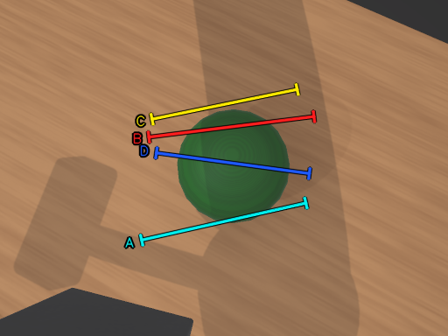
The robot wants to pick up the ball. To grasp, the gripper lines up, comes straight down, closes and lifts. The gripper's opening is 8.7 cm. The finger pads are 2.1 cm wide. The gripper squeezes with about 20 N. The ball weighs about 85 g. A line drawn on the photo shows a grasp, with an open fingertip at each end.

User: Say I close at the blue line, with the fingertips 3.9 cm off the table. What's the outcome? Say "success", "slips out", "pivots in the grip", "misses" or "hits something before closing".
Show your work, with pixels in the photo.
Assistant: Open fingertips: (156, 152) and (309, 173)
Way in: clear.
The fingers overlap it by 2.6 cm from their tips.
Width at the pads: 6.1 cm
Once gripped, the pads press on it about 10° from head-on.
Weight: about 85 g
Center of mass: (233, 165), 0.1 cm horizontally from the middle of where it's gripped
The pads can hold that.
Answer: success
